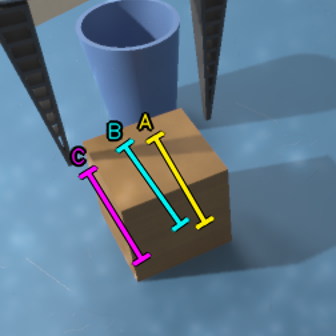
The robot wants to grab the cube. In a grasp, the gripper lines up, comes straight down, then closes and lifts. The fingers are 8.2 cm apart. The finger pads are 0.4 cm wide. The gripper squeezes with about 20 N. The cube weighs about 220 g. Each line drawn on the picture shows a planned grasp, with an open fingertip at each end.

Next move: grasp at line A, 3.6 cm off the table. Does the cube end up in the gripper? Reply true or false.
true
